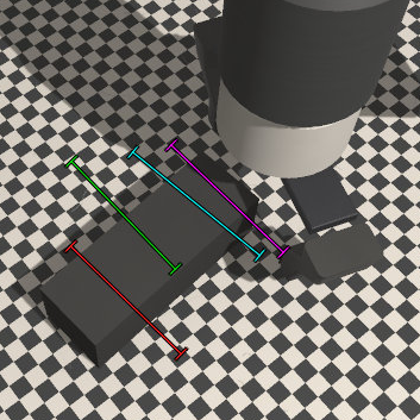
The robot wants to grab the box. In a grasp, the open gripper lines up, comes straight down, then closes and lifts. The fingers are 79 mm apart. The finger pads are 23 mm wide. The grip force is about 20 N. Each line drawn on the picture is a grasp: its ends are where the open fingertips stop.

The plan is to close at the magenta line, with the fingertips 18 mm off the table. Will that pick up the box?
Yes
